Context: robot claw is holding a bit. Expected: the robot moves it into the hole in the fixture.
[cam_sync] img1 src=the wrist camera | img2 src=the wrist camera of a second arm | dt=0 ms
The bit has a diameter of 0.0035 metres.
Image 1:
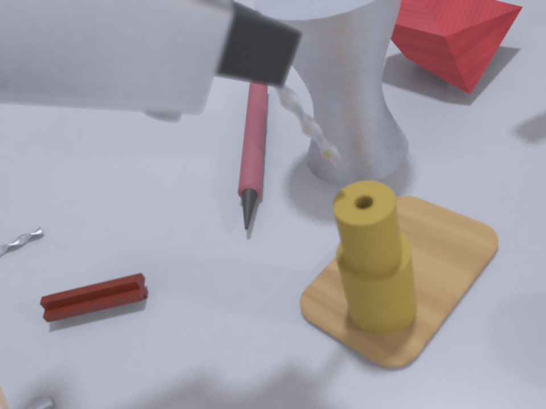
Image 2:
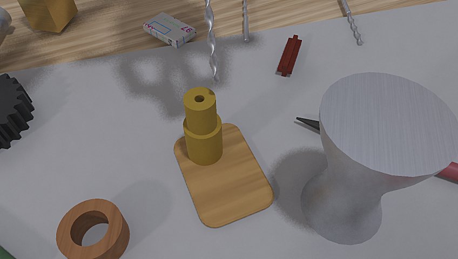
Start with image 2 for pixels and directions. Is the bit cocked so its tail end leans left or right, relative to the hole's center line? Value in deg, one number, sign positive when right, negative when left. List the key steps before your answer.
Lower end at x=215, y=83
30 mm back along its center line: x=208, y=7
If it were straight, that would be at x=212, y=18
The difference has a component of 2.5 px left
At about 2.88 px/mm, that's 2.5 / 2.88 = 0.9 mm
Its tail end leans asin(0.9 / 30) = 2° that way, so its lower end points right
=> -2
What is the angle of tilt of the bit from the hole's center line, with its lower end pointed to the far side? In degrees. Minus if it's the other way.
-20
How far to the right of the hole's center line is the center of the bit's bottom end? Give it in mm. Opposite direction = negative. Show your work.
Lower end at x=215, y=83, hole at x=199, y=98
Gap along the axis ≈ 7.2 mm
Pushed straight in, it lands at x=216, y=95
Its miss has a component of 17.3 px right
Scale that way ≈ 2.38 px/mm
Offset = 17.3 / 2.38 = 7.3 mm
=> 7.3
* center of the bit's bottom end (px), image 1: x=337, y=162
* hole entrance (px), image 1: x=363, y=202
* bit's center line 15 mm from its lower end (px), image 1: x=305, y=122
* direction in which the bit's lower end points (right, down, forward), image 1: [0.50, 0.48, 0.72]
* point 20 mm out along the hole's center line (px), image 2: x=195, y=61
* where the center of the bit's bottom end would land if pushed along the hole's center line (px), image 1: x=342, y=187
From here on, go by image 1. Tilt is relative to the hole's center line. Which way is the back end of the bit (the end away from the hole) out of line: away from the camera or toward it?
Toward it
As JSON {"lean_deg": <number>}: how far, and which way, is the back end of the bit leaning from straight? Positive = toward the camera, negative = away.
{"lean_deg": 11}
